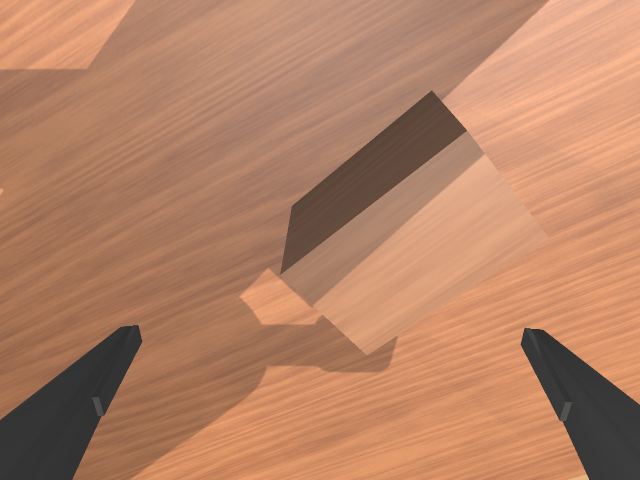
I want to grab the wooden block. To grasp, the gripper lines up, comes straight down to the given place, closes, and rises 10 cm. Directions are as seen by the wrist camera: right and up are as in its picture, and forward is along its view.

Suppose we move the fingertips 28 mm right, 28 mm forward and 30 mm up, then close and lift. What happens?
It's held firmly, and lifts cleanly.
